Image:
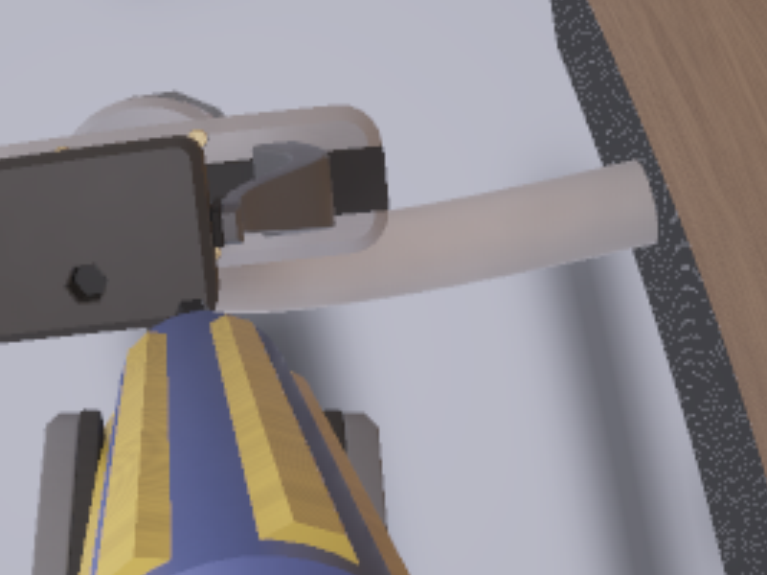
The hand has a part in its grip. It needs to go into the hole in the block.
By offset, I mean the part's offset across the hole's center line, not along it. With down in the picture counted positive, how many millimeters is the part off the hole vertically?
3.2 mm
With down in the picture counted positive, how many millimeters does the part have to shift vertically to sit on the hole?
-3.2 mm
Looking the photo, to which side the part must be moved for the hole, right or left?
Left
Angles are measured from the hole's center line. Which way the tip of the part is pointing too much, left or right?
It points too much to the left.
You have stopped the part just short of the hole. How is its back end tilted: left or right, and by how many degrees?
Right, 4°
